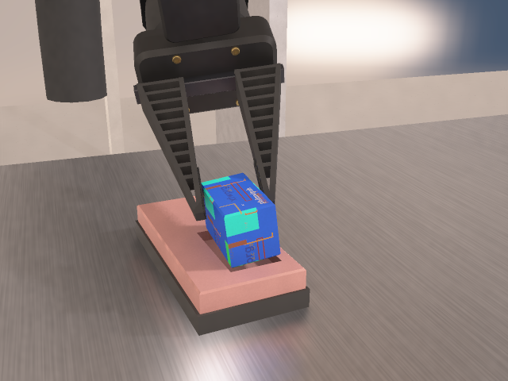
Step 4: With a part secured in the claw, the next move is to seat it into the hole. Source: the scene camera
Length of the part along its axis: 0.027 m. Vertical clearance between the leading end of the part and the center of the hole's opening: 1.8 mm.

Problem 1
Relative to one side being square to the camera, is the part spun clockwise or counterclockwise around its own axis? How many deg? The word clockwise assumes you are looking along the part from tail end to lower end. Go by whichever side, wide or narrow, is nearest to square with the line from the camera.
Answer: counterclockwise, 14°
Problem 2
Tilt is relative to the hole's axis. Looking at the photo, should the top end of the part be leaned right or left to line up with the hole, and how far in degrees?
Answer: Right, 6°
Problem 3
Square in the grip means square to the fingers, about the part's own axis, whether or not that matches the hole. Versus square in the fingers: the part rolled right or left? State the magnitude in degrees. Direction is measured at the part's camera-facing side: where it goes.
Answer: right, 12°
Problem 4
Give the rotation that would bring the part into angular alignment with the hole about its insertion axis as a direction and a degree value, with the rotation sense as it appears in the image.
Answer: anticlockwise 5 deg
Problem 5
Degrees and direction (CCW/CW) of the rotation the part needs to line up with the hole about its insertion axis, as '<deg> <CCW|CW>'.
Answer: 5 CCW
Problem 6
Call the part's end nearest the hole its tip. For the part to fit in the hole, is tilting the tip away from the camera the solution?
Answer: No
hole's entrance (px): x=237, y=246
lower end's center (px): x=241, y=241
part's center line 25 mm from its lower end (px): x=235, y=195
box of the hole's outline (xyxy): [196, 224, 281, 272]
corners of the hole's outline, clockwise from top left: x=196, y=232, x=242, y=224, x=281, y=260, x=230, y=272
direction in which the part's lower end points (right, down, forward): [0.12, 0.91, 0.41]
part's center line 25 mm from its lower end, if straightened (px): x=241, y=194
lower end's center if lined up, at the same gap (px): x=237, y=242
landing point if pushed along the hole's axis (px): x=241, y=245
